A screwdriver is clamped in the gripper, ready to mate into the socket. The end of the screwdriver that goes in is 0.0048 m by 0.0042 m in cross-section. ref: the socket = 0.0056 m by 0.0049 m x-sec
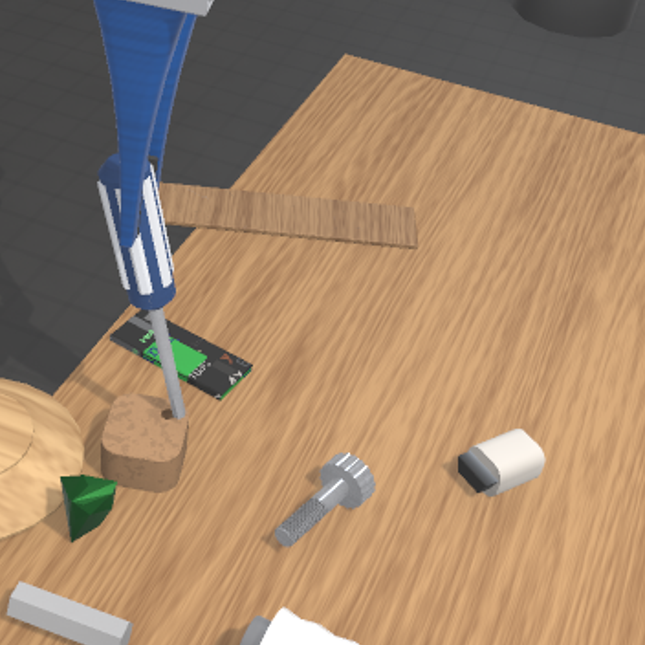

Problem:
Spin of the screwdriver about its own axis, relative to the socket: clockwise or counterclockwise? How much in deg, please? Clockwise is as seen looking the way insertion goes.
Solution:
Unclear from this view: probably between 39° clockwise and 6° counterclockwise. I'd look again from closer, or from another side.

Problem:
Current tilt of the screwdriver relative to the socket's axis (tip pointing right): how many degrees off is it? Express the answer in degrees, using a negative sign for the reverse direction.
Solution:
+12

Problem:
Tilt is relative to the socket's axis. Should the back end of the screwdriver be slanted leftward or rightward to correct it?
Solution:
It should be slanted rightward.

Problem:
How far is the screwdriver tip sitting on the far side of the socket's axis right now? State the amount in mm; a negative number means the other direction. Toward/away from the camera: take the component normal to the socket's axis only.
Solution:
-0.7
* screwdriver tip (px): (179, 415)
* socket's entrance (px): (167, 414)
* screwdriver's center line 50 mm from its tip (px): (155, 310)
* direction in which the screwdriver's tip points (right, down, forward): [0.16, 0.75, 0.64]

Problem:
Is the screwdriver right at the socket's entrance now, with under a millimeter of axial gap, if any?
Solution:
yes
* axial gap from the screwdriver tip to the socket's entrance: 0.5 mm
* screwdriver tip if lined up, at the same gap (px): (167, 413)
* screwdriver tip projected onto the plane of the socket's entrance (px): (179, 416)
